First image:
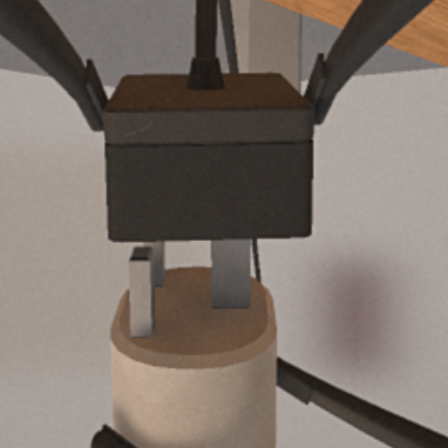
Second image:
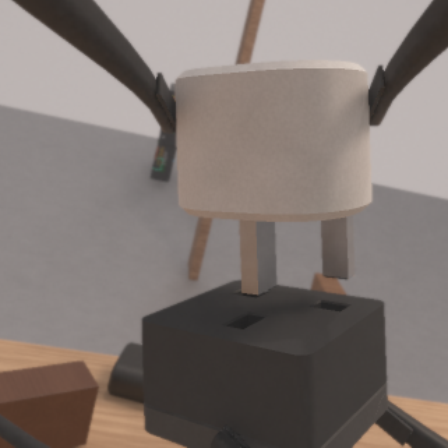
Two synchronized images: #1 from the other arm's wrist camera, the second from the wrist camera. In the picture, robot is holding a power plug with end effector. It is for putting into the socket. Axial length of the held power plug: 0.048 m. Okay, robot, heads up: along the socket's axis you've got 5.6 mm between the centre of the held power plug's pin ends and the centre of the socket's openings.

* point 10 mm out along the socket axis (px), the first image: (207, 248)
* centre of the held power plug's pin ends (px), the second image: (276, 282)
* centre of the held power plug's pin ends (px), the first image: (194, 231)
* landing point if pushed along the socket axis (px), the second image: (277, 307)
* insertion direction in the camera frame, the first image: [-0.01, -0.98, -0.18]
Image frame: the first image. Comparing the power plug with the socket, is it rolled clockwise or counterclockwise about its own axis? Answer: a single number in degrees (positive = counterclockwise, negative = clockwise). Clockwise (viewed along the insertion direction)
4
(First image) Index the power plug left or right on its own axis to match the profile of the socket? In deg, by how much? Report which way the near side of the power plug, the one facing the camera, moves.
right, 4 degrees
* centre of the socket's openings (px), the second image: (265, 310)
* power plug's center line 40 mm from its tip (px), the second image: (270, 103)
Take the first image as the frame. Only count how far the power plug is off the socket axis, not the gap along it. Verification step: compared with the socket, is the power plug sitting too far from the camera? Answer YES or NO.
NO
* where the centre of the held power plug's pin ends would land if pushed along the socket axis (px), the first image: (193, 204)
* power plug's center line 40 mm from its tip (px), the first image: (196, 407)
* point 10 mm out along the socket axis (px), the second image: (264, 264)
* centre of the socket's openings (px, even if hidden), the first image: (206, 202)
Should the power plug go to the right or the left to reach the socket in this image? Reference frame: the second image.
The left
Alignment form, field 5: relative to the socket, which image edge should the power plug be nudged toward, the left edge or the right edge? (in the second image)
Left edge
